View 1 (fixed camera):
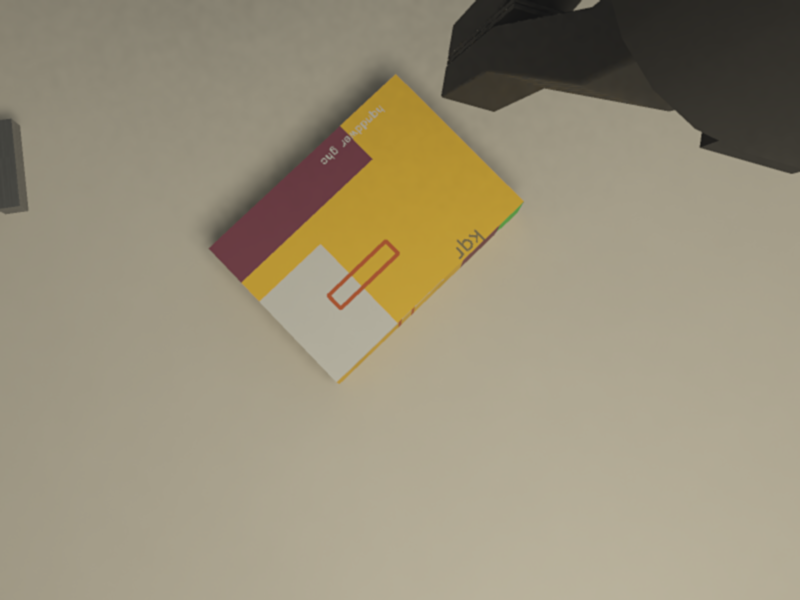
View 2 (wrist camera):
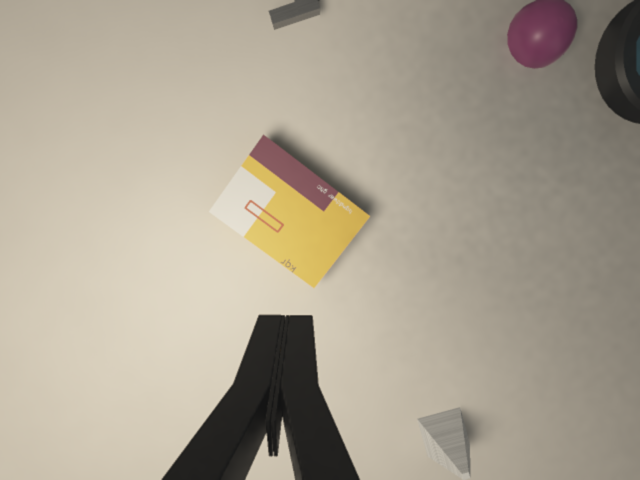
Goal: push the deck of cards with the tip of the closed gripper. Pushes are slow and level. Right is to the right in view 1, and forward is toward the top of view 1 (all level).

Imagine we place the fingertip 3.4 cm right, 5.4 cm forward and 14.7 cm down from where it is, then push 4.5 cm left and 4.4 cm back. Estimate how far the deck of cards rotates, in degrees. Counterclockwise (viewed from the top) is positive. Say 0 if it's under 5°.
0
